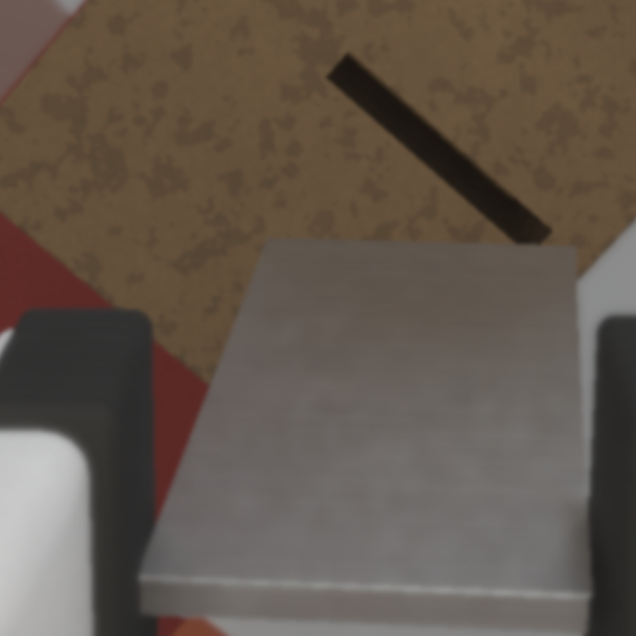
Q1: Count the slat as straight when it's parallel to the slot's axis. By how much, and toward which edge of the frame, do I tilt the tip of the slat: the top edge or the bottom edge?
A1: 4° toward the bottom edge

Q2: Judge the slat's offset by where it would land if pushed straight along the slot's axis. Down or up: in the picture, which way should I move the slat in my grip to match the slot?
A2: up

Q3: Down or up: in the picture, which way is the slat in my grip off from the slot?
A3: down

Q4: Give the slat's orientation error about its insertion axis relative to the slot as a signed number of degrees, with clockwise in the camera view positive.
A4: -41°

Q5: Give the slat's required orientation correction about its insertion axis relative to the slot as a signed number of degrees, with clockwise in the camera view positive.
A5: 41°

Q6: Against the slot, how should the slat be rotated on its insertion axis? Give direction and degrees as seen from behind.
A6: Clockwise 41°

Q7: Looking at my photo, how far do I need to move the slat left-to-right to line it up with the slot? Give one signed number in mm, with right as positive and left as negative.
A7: +2.7 mm

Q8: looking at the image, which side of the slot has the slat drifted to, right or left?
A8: left

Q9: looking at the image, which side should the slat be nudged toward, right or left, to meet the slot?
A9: right

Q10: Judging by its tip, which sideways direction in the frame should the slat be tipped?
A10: Left

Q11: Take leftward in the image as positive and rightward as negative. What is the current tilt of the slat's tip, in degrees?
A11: -4°
